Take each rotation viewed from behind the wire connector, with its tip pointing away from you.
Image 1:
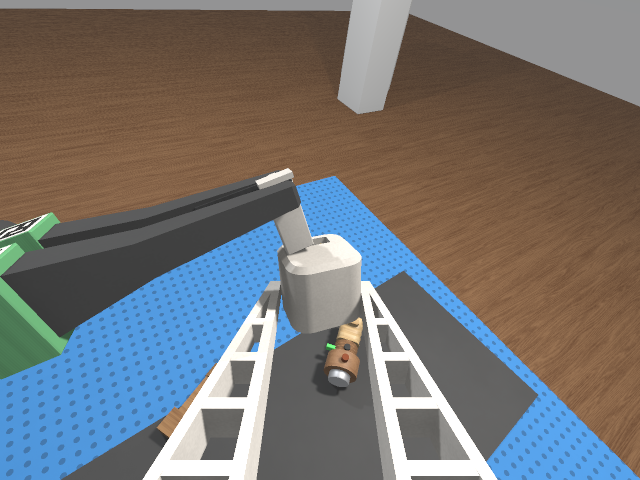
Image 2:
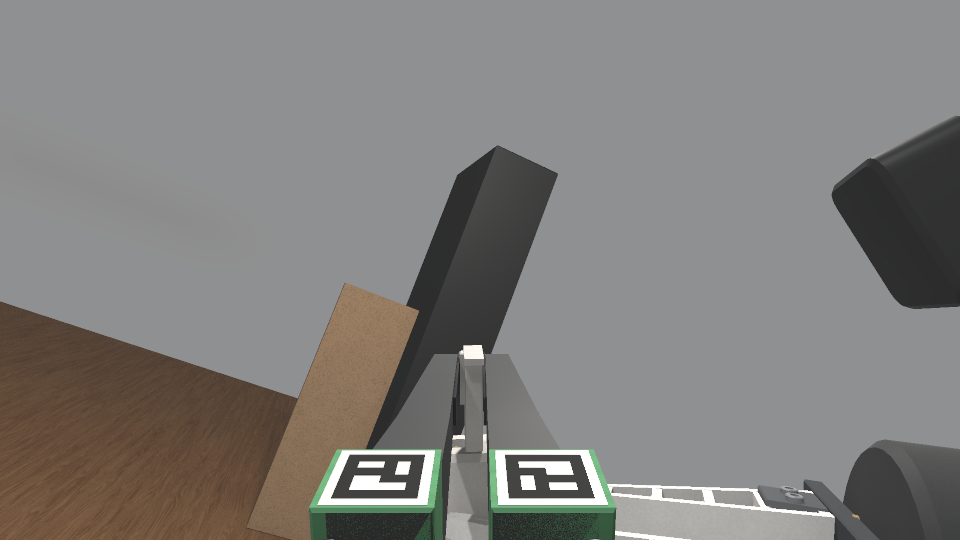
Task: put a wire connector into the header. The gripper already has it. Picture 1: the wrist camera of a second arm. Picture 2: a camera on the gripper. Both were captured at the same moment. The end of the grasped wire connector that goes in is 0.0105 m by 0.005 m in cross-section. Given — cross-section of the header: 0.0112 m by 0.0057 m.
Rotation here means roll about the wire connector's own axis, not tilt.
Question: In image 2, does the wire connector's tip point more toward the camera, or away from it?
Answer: away
